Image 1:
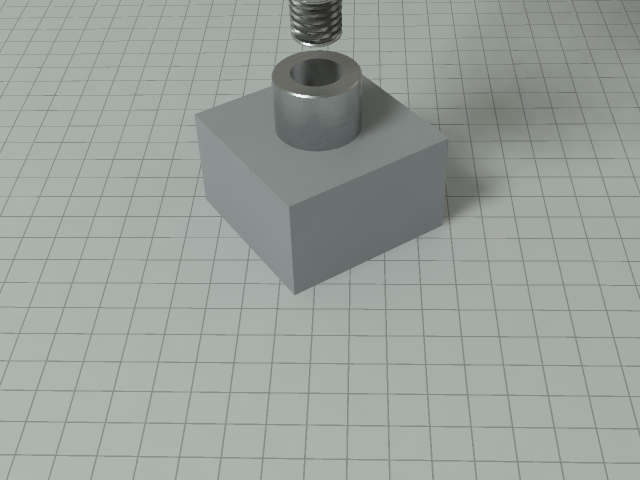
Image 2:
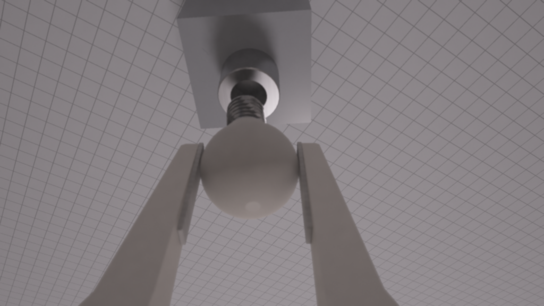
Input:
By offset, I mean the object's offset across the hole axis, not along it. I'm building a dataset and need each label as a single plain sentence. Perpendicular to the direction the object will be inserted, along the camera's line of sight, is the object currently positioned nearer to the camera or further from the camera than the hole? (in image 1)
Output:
It is positioned further from the camera.
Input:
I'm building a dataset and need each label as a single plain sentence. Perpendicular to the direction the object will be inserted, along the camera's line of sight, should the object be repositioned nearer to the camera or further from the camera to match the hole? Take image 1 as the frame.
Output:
It should be repositioned nearer to the camera.
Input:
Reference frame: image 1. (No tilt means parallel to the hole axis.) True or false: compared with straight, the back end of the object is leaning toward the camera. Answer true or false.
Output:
true
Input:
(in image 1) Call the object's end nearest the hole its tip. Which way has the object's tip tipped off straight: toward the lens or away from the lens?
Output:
Away from the lens, by 5.4°.
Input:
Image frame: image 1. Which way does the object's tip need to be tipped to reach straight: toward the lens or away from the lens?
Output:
Toward the lens, by 5.4°.
